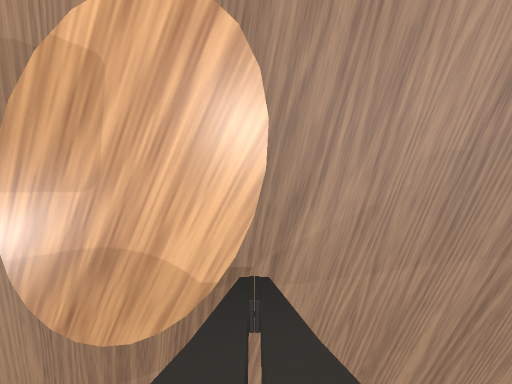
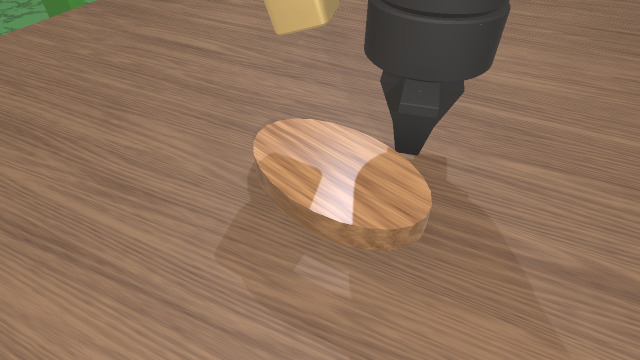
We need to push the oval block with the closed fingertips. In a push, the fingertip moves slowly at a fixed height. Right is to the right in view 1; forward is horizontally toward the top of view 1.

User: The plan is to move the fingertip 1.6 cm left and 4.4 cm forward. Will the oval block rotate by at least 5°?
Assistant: Yes
